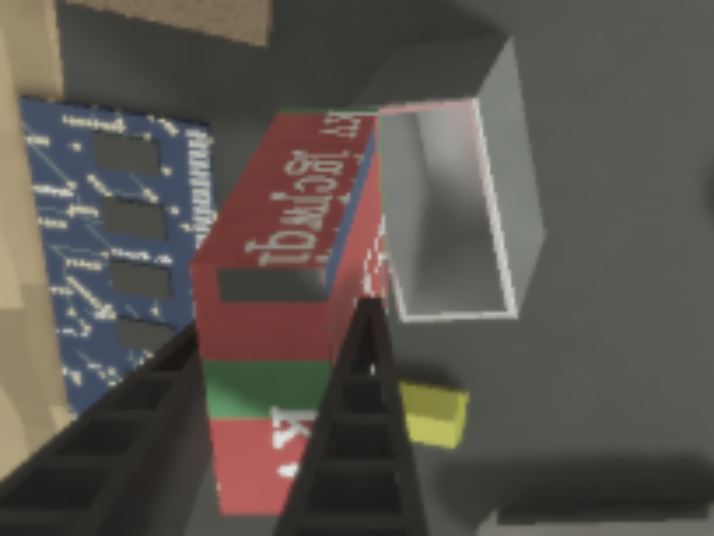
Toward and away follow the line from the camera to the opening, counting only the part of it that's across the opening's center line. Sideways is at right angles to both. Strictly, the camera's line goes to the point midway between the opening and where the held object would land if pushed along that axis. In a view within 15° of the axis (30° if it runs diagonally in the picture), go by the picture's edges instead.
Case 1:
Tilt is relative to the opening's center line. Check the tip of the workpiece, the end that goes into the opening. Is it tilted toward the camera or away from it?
Away from it
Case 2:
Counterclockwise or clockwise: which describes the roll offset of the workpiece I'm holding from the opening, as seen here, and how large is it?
Clockwise, 9°.
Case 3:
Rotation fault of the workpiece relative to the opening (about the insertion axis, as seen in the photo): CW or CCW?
CW
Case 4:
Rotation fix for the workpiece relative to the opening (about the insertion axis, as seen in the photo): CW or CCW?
CCW
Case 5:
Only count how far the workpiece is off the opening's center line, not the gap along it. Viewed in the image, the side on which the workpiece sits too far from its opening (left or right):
Left
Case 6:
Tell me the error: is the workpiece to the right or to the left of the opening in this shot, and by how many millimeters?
To the left, 13.8 millimeters
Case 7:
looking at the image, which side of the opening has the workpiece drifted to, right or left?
left
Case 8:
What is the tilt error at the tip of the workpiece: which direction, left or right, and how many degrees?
Left, 7°
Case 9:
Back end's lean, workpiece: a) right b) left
a
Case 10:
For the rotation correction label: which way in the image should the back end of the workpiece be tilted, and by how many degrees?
Left, 7°
